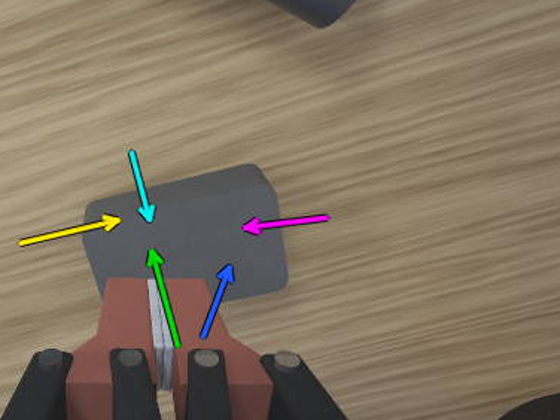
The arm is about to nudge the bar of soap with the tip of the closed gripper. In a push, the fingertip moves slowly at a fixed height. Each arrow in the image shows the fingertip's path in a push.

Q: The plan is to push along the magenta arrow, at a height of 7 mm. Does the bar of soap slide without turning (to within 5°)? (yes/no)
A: yes
